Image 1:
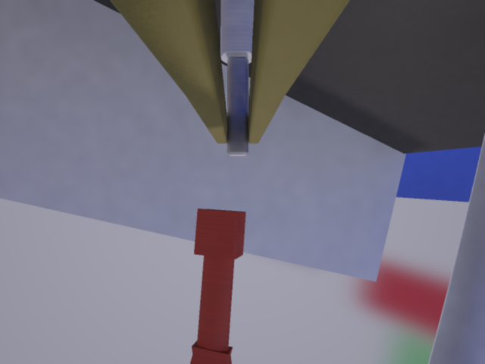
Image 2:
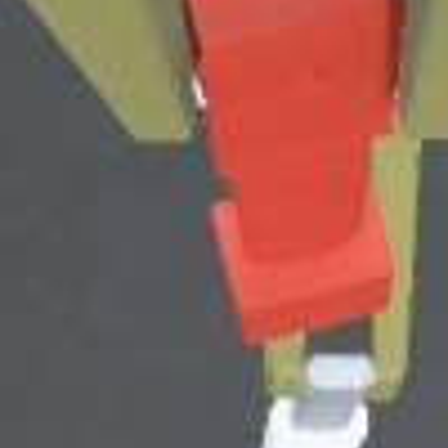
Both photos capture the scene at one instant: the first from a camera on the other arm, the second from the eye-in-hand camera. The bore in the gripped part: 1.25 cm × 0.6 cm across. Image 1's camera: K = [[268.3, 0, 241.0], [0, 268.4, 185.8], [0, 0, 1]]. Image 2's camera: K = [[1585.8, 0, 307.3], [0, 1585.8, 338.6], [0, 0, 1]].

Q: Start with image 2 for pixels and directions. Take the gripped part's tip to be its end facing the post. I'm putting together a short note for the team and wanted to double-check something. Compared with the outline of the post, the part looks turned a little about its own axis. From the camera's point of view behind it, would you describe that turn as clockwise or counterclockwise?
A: Counterclockwise
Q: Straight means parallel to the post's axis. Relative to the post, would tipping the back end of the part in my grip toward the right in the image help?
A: Yes
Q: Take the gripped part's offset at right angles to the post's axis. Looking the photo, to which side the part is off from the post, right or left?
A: Left
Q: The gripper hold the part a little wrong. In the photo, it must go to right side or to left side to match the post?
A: Right side
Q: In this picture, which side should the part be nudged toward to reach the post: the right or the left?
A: It should be nudged toward the right.
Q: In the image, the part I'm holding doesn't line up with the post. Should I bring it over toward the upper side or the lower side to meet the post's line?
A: lower
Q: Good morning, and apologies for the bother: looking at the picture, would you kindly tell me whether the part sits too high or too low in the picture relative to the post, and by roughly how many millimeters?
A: Too high, by 8.0 mm
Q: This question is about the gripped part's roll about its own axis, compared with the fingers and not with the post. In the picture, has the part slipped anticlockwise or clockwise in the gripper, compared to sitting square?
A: anticlockwise
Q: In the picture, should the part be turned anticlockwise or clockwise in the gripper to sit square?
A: clockwise
